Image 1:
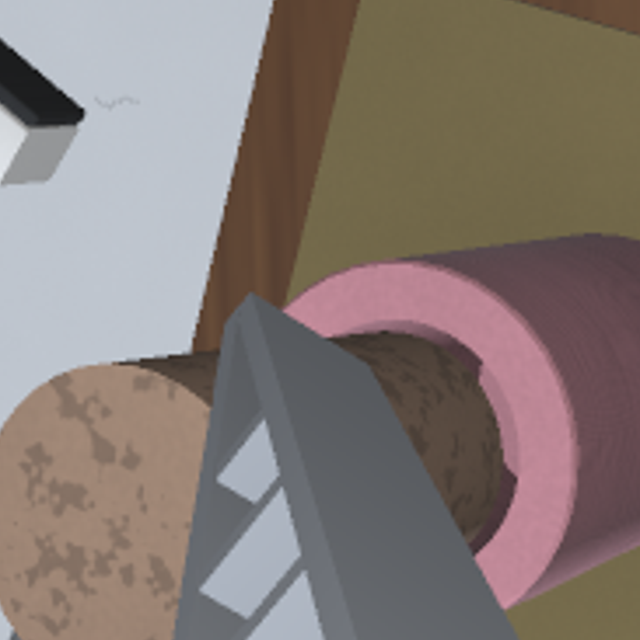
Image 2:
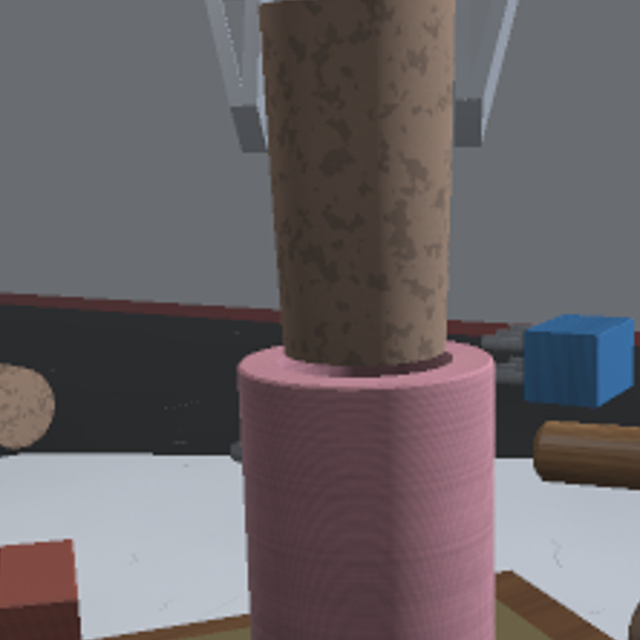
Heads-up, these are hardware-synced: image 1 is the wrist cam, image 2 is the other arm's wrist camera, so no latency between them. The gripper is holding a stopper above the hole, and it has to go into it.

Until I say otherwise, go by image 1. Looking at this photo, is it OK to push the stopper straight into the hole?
Yes. It's lined up and straight, so guide it straight in.
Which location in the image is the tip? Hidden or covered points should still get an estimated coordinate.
(391, 451)
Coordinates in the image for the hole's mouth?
(398, 449)
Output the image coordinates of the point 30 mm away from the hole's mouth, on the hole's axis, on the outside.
(235, 498)
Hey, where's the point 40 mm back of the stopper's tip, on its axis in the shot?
(159, 521)
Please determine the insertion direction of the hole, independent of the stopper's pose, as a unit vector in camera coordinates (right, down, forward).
[0.45, -0.09, 0.89]
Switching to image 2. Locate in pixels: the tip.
(364, 349)
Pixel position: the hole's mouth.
(365, 359)
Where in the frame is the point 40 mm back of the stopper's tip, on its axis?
(357, 49)
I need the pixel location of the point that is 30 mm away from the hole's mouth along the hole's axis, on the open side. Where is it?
(359, 137)
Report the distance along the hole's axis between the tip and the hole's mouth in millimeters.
1.3 mm
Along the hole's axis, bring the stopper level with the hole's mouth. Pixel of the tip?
(365, 359)
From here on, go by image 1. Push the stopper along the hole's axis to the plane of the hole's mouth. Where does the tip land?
(397, 449)
